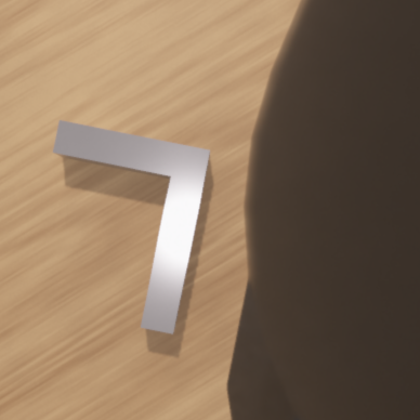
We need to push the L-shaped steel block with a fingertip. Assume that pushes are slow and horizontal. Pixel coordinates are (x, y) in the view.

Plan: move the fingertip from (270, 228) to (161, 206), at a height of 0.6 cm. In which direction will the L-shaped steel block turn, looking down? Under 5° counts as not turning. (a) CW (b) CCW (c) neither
c
